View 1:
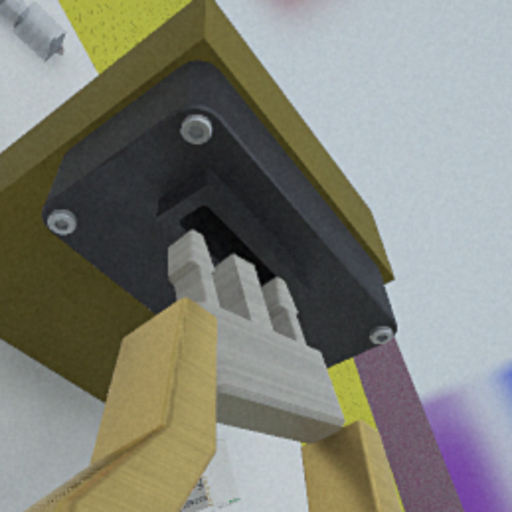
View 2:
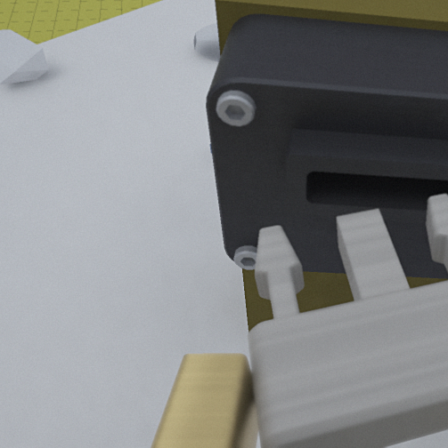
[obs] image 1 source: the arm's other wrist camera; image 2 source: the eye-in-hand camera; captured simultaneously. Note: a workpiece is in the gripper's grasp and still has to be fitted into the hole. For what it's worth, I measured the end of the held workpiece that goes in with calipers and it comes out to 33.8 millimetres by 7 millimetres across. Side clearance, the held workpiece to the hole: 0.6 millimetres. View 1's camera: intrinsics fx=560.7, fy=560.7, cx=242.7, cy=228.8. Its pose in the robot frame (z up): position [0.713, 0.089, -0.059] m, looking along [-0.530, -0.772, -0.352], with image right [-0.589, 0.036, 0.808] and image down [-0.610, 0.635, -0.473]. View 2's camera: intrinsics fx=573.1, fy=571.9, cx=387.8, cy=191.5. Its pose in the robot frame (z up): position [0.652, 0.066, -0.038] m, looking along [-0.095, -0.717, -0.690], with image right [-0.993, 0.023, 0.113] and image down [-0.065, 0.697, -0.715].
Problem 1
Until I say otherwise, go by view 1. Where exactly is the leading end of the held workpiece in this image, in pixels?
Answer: [230, 266]
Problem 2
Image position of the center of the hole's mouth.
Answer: [237, 258]
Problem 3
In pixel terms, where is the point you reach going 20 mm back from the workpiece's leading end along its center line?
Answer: [253, 351]
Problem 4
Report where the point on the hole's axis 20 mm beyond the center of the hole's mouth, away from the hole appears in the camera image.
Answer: [240, 324]
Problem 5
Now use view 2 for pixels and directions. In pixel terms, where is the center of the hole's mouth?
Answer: [402, 193]
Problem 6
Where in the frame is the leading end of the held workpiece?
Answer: [357, 226]
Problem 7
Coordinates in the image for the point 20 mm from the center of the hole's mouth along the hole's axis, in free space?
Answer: [407, 282]
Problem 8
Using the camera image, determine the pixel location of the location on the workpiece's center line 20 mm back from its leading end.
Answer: [392, 327]
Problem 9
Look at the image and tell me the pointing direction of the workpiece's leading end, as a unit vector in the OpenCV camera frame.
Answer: [-0.28, -0.65, 0.71]
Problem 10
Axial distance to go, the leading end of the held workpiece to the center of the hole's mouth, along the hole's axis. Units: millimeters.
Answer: 12 mm
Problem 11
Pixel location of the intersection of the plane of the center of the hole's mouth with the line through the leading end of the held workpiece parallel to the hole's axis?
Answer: [358, 175]
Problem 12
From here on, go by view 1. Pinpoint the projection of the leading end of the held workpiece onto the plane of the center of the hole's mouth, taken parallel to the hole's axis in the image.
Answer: [229, 229]
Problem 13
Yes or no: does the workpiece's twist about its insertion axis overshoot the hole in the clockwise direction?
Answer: No
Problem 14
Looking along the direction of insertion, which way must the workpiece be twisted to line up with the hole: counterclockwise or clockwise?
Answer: clockwise
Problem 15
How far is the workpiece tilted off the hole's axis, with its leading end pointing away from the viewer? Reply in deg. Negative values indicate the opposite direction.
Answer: -10
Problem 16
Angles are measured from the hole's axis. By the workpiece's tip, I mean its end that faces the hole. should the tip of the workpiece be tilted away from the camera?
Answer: yes
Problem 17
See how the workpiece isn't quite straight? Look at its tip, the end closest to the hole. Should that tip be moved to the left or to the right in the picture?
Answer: Right
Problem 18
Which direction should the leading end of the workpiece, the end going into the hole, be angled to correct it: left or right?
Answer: right
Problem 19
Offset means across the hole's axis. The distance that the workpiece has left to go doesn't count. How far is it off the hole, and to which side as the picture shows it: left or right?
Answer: 2 mm to the left
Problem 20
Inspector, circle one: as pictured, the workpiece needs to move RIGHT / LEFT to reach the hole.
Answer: Right
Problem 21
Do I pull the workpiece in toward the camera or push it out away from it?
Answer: Push it out away from the camera, 9 mm.
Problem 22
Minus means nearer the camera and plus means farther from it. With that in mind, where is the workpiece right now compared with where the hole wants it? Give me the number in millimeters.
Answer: -9 mm
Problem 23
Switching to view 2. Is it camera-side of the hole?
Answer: Yes.
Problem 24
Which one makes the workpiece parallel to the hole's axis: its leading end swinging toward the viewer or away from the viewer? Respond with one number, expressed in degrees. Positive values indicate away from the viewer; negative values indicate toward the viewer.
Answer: -1
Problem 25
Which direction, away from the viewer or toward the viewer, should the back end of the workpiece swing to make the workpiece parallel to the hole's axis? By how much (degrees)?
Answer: 1° away
